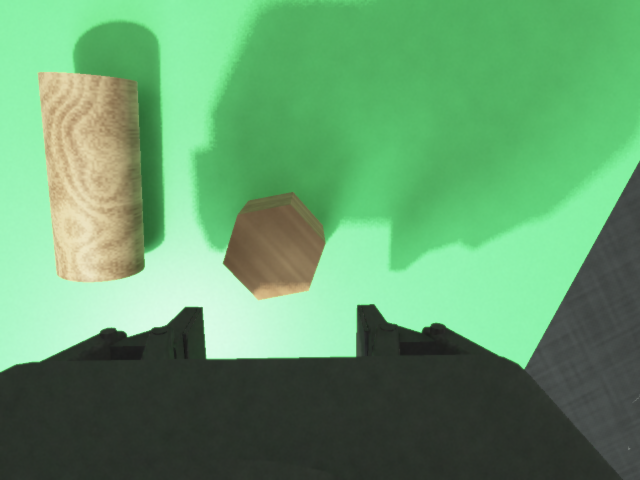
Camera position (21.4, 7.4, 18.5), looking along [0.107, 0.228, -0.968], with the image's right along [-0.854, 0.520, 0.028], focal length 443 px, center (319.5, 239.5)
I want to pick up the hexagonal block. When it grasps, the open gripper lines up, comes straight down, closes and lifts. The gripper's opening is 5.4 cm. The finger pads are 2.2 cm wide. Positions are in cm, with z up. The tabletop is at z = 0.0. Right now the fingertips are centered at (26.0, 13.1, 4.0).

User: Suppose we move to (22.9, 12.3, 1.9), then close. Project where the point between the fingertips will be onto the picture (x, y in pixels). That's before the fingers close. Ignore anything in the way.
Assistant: (337, 255)

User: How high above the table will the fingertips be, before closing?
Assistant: 1.9 cm

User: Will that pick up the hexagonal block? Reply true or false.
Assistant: false
